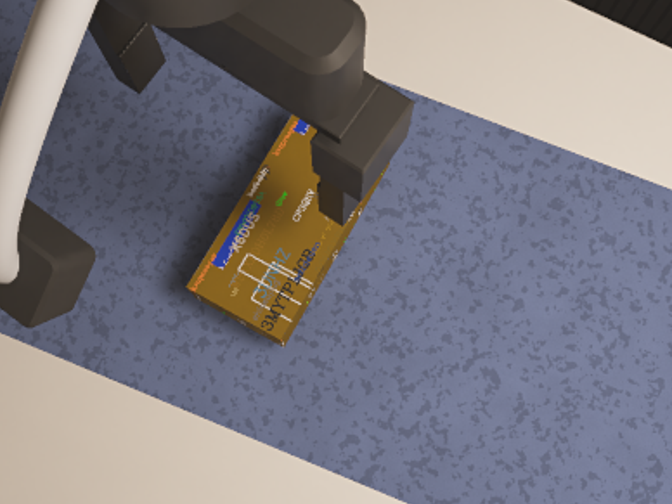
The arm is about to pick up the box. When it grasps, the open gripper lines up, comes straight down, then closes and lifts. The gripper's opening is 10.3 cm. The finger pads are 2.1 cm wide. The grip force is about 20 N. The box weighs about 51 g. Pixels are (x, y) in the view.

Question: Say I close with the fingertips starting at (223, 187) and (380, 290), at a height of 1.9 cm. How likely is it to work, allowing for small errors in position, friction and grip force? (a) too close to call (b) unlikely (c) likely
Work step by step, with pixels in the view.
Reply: Way in: clear.
The fingers overlap it by 1.2 cm from their tips.
Width at the pads: 5.7 cm
Once gripped, the pads press on it head-on.
Weight: about 51 g
Center of mass: (292, 223), 0.5 cm horizontally from the middle of where it's gripped
The pads can hold that.
Answer: c
